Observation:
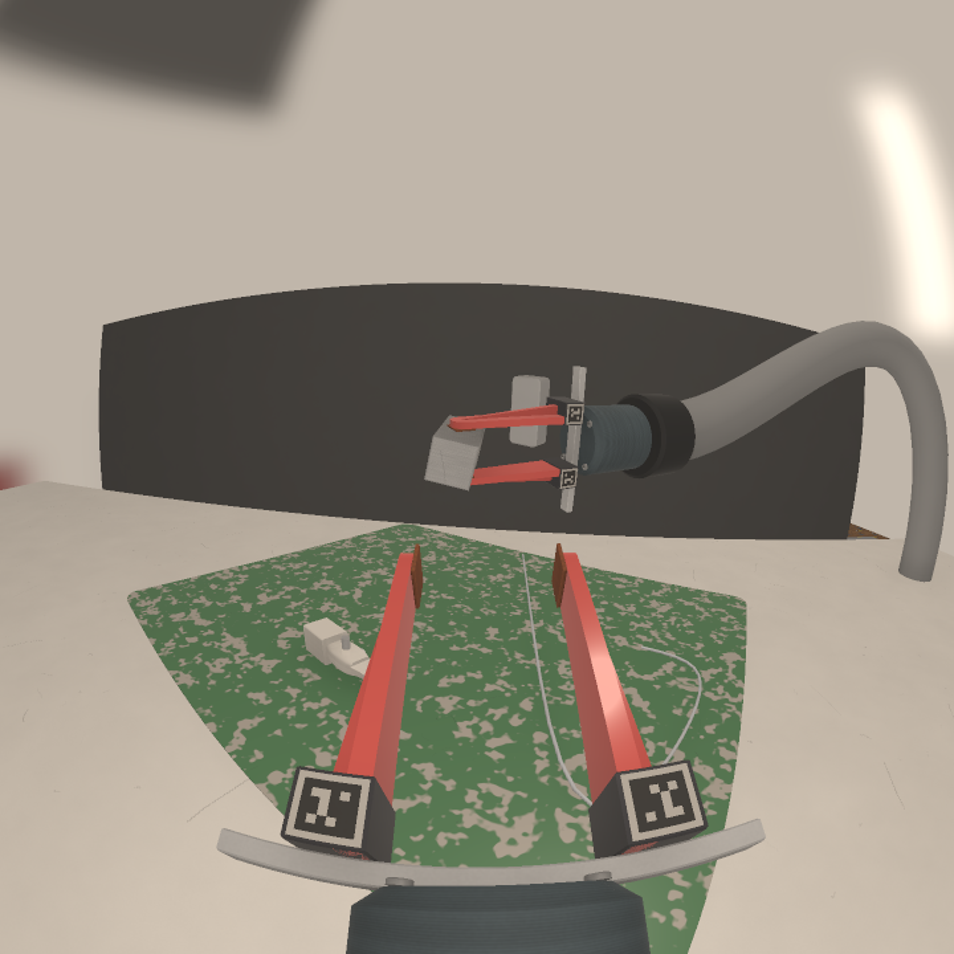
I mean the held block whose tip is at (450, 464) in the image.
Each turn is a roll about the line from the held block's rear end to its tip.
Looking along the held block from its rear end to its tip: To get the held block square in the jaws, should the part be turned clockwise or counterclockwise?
clockwise
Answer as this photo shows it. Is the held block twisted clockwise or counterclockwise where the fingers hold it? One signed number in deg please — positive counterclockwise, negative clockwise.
-11
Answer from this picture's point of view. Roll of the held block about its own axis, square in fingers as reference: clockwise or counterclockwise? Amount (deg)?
clockwise, 11°
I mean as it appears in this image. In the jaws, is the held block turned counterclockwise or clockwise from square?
clockwise
